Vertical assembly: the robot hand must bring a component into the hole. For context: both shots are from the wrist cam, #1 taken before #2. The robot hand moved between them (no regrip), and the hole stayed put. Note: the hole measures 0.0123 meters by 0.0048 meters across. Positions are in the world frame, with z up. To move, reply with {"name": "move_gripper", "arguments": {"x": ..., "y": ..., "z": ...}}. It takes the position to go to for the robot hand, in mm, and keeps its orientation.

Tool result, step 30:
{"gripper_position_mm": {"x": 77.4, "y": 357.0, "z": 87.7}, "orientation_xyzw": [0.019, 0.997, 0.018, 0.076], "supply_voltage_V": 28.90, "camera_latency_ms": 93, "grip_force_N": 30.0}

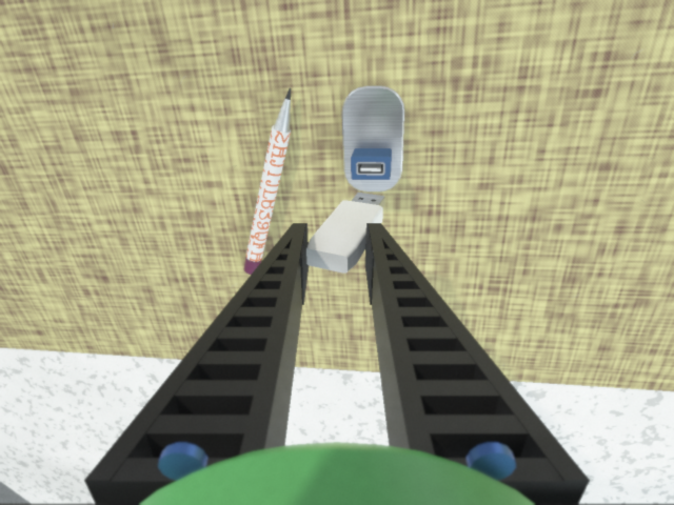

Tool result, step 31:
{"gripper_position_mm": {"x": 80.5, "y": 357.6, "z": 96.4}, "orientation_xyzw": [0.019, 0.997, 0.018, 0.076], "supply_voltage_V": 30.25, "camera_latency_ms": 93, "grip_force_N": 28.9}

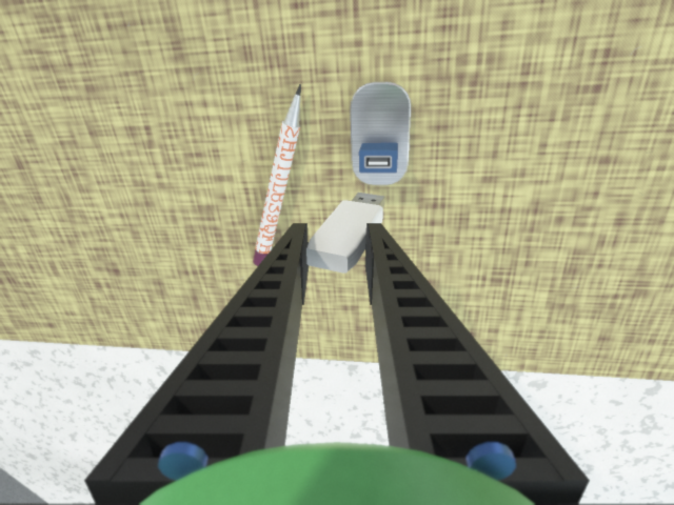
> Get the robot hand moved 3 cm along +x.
{"name": "move_gripper", "arguments": {"x": 110.5, "y": 357.6, "z": 96.4}}

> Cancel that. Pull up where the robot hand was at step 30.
{"x": 77.4, "y": 357.0, "z": 87.7}
